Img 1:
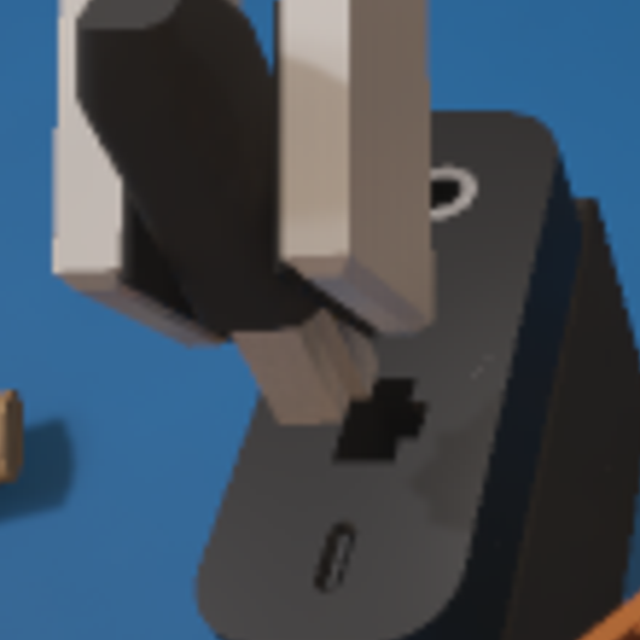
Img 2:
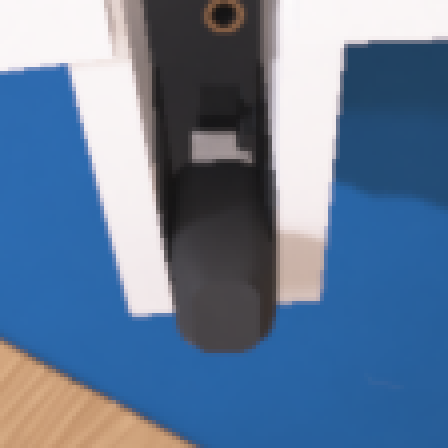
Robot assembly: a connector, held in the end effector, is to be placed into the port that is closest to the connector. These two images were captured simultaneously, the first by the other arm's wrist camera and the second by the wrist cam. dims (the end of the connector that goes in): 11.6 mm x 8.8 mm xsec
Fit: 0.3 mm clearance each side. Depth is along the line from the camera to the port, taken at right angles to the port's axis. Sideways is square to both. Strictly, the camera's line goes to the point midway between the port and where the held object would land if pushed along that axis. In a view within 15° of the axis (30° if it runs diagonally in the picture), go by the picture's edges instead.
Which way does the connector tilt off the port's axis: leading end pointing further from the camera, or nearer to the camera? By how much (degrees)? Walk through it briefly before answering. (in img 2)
If it were straight, the connector would be seen about 28° from end-on
It's seen about 23° from end-on
Its back end leans 28 - 23 = 5° nearer to the camera, so its leading end points further from the camera
Answer: 5° further
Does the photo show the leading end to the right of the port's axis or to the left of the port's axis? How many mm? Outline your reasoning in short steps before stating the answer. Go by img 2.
Leading end at [214, 166], port at [220, 119]
Gap along the axis ≈ 10.5 mm
Pushed straight in, it lands at [212, 136]
Its miss has a component of 9.5 px to the left
Scale that way ≈ 6.15 px/mm
Offset = 9.5 / 6.15 = 1.5 mm
Answer: 1.5 mm left
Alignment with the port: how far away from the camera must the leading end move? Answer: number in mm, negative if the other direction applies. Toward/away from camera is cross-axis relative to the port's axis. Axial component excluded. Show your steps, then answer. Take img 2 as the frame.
Img 2: leading end at [214, 166], port at [220, 119]
Img 1: leading end at [324, 385], port at [374, 419]
Let g be the gap along the axis, d the offset away from img 2's camera, and s the offset to the right in img 2
s ≈ -1.6 mm
In img 2 it looks 7.4 mm out along the axis: 0.43 g + 0.9 d + 0.01 s = 7.4
In img 1 it looks 5.6 mm out along the axis: 0.67 g - 0.65 d - 0.36 s = 5.6
Solving: g = 10.6 mm, d = 3.2 mm
Answer: -3.2
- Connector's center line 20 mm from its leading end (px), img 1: [255, 243]
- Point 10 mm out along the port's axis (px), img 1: [345, 364]
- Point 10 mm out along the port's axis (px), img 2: [223, 146]
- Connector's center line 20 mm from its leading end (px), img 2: [218, 221]
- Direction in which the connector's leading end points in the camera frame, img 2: [-0.09, -0.63, 0.77]
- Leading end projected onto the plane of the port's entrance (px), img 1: [357, 442]
